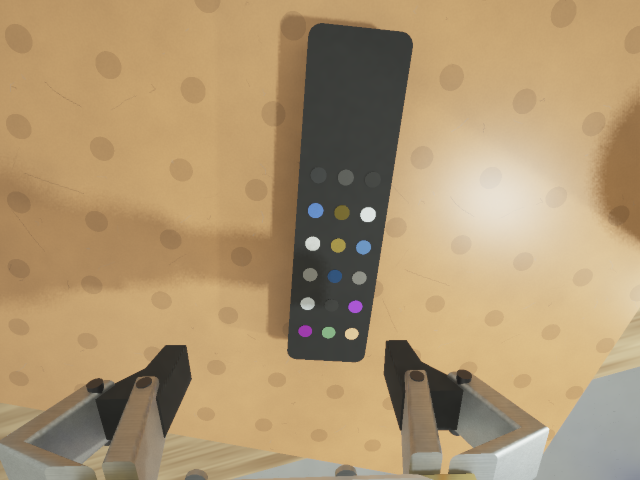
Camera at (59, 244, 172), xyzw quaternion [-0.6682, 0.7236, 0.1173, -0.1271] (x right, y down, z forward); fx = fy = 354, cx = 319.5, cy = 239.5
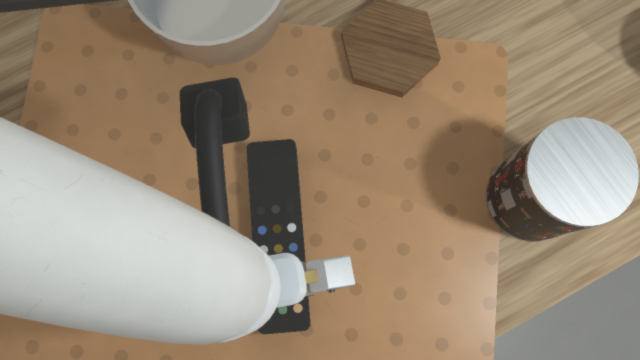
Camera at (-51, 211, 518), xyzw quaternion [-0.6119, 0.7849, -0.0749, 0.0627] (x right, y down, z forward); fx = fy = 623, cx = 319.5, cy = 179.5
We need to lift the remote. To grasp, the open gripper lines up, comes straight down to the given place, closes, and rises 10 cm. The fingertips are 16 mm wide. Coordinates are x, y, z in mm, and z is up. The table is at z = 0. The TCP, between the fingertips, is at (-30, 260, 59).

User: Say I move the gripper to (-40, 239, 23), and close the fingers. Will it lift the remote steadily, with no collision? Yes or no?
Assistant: No
